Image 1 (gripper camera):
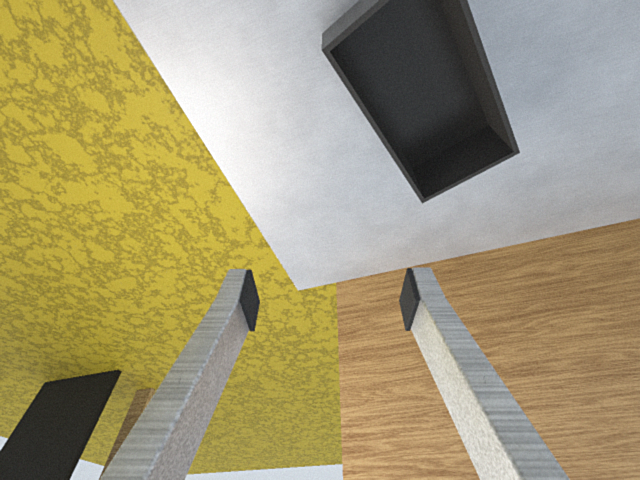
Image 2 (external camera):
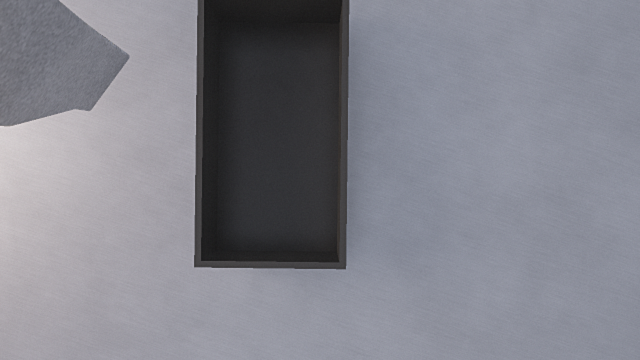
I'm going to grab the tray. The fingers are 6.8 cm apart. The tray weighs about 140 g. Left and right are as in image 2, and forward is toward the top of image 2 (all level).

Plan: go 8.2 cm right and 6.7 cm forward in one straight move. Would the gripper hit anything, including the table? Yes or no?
No
